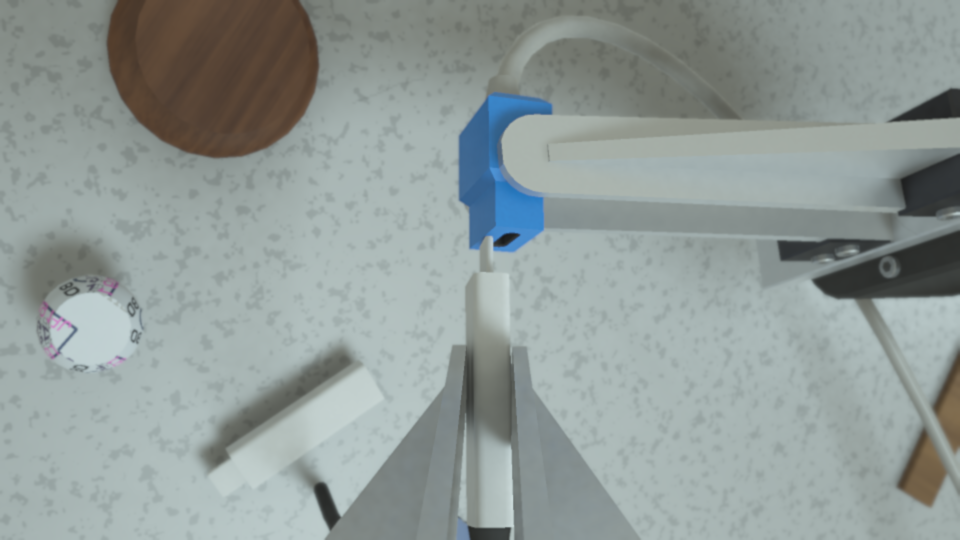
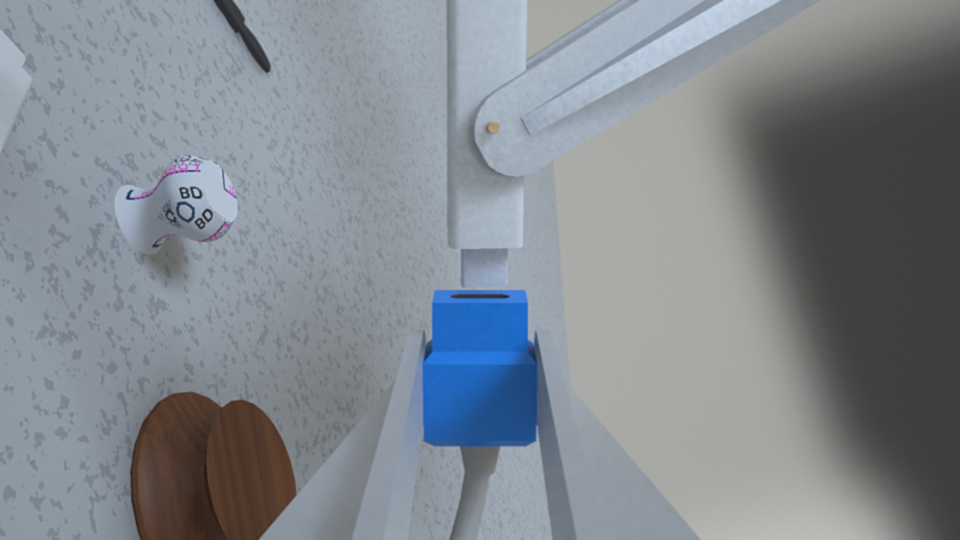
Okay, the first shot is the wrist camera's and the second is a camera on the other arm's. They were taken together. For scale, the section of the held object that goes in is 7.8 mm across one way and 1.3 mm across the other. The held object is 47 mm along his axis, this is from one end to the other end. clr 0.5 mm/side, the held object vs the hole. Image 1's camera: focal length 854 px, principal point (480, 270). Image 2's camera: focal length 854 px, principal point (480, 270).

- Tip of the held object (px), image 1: (486, 241)
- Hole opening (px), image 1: (505, 240)
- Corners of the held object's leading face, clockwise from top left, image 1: (485, 235), (493, 235), (486, 248), (479, 247)
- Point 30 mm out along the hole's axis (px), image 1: (507, 415)
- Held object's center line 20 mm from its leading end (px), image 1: (487, 358)
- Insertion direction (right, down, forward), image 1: [-0.01, -0.97, 0.24]
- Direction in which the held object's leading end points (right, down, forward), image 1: [-0.01, -0.97, 0.25]
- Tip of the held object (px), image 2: (484, 286)
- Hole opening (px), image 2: (480, 296)
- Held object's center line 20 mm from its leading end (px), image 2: (485, 164)
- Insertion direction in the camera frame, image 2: [0.00, 0.98, 0.21]
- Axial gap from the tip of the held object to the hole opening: 0.1 cm
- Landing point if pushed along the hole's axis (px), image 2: (484, 290)
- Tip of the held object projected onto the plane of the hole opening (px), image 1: (485, 237)

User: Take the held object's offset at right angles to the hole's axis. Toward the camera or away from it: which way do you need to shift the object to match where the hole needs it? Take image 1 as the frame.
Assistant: Away

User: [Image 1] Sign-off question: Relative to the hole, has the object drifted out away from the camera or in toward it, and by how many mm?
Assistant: In toward the camera, 2 mm

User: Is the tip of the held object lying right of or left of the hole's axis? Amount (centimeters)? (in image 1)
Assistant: 0.3 cm left

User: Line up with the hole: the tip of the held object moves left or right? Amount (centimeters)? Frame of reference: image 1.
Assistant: 0.3 cm right

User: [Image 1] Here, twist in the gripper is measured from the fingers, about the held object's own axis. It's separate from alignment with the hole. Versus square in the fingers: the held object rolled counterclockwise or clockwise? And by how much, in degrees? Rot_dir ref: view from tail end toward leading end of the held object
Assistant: 9° clockwise

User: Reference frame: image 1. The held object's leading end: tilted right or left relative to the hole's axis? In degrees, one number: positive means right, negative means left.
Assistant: 0

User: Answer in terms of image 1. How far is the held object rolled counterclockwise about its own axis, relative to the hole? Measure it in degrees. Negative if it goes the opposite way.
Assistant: 9

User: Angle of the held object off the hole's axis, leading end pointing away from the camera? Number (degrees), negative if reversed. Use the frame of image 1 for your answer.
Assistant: 0

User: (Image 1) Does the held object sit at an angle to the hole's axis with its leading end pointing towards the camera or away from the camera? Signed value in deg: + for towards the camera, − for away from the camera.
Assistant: 0
